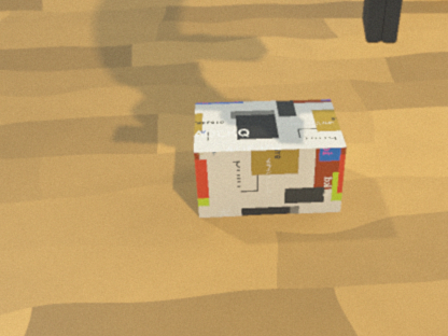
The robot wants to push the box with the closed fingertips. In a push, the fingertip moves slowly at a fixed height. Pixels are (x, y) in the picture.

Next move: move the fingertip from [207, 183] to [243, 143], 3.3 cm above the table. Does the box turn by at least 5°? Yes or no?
Yes
